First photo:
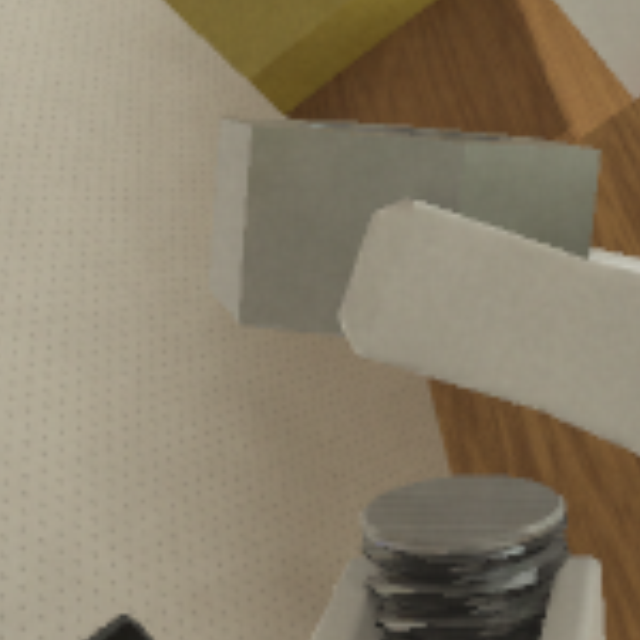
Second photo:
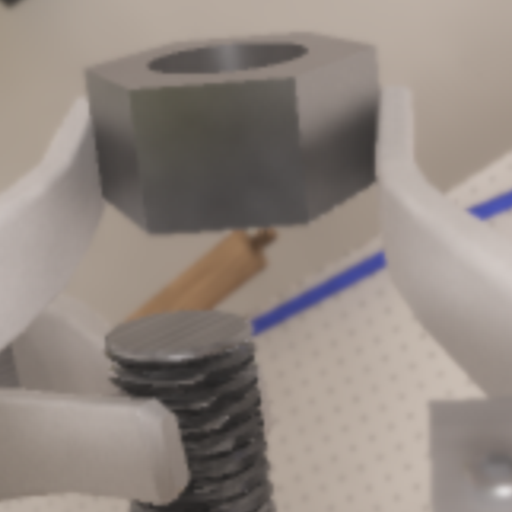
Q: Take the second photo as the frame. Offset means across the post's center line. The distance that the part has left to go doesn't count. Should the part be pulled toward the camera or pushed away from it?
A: pulled
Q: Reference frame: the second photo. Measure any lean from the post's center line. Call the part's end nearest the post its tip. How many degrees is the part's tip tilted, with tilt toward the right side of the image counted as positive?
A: 1.6°
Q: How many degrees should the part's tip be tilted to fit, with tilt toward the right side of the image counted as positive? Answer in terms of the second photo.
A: -1.6°
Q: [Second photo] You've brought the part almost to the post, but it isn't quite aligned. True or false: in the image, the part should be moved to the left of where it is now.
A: True
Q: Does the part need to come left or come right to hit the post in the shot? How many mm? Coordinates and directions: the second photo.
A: Left, 10 mm
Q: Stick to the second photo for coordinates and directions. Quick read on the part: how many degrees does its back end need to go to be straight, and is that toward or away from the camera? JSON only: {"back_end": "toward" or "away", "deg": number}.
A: {"back_end": "away", "deg": 8.0}
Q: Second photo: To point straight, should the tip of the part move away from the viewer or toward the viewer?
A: toward
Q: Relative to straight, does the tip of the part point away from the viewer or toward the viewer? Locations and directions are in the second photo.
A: away
